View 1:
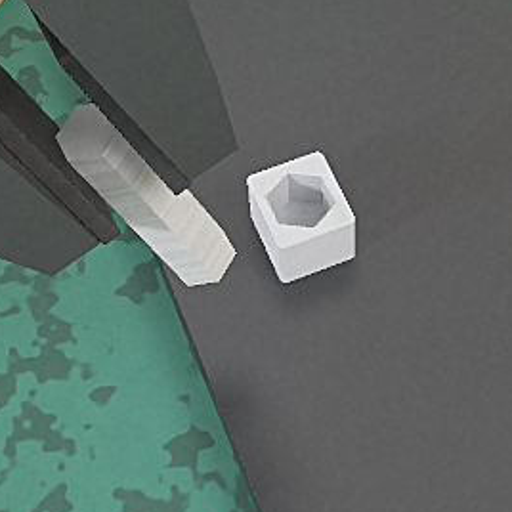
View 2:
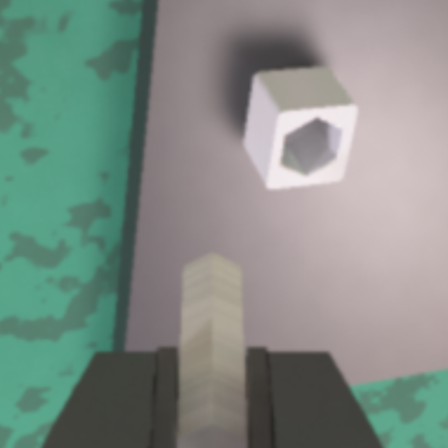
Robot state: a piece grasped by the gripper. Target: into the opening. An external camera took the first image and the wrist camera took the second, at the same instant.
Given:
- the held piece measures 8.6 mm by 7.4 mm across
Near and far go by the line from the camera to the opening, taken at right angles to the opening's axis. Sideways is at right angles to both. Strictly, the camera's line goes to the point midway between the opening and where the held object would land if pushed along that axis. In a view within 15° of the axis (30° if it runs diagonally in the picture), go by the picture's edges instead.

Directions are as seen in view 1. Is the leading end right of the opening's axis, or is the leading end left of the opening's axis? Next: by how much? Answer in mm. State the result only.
13.6 mm left
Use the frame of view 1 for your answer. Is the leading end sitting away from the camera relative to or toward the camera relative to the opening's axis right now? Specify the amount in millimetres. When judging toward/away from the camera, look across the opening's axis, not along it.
14.9 mm toward
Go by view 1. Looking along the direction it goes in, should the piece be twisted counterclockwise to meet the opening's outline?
No.
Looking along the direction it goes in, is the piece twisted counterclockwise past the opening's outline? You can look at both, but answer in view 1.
Yes.
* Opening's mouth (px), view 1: [300, 199]
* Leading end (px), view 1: [205, 257]
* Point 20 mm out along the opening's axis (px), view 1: [295, 116]
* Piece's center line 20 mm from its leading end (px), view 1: [135, 180]
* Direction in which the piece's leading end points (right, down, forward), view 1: [0.38, 0.53, 0.76]
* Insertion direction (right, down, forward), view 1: [0.04, 0.59, 0.81]
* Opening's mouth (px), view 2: [311, 147]
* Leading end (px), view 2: [212, 280]
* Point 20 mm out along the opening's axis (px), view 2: [371, 242]
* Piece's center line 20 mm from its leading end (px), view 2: [212, 382]
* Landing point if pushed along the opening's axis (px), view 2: [185, 221]
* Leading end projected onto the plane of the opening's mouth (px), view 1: [213, 302]
